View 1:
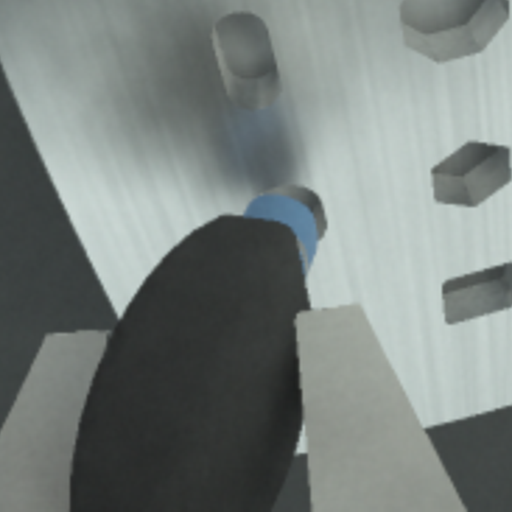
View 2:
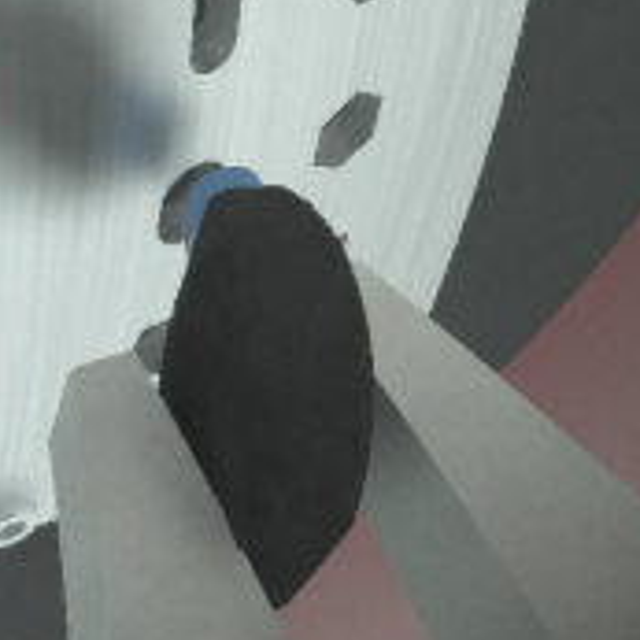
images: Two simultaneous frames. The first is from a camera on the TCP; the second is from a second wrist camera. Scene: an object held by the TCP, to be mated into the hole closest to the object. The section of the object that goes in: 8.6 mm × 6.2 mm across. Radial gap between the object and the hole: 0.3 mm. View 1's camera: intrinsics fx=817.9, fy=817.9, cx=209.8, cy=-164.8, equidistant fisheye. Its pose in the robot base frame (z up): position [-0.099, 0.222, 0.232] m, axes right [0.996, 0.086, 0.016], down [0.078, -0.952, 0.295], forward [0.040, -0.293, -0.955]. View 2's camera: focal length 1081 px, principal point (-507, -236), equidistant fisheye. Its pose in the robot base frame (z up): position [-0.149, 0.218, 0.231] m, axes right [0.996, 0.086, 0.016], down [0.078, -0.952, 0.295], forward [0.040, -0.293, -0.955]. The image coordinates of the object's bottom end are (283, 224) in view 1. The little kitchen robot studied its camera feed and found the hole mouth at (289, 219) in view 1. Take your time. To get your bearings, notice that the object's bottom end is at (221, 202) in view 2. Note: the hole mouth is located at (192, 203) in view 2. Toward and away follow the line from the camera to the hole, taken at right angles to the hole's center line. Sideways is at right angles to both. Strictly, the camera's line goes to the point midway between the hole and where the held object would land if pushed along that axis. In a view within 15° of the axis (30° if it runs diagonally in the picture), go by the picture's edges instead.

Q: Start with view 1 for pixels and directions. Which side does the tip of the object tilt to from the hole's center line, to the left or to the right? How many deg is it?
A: right, 22.0°
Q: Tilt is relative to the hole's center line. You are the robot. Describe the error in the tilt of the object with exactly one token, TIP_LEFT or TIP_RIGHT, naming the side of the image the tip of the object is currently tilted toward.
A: TIP_RIGHT
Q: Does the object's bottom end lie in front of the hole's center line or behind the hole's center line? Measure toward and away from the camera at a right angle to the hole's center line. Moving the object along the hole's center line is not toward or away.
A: in front
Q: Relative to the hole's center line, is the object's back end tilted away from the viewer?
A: yes
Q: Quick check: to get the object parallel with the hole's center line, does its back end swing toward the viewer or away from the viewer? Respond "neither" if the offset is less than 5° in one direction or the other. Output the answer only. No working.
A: toward
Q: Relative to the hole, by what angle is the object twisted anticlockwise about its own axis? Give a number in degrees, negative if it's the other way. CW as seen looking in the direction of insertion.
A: -3.5
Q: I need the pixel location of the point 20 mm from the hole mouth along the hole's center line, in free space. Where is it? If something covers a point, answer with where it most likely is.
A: (313, 390)
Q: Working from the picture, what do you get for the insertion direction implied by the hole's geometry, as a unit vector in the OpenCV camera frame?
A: [-0.02, -0.30, 0.96]
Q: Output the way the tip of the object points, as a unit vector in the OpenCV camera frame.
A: [0.34, -0.42, 0.84]
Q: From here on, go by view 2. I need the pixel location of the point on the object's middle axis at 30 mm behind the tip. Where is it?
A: (268, 545)
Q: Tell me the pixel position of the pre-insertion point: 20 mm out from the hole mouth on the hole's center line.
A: (318, 364)
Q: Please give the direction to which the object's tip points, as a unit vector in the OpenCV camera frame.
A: [0.34, -0.42, 0.84]
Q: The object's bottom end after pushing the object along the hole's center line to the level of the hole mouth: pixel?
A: (195, 171)
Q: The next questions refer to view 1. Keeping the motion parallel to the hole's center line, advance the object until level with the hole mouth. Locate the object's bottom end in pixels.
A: (279, 192)
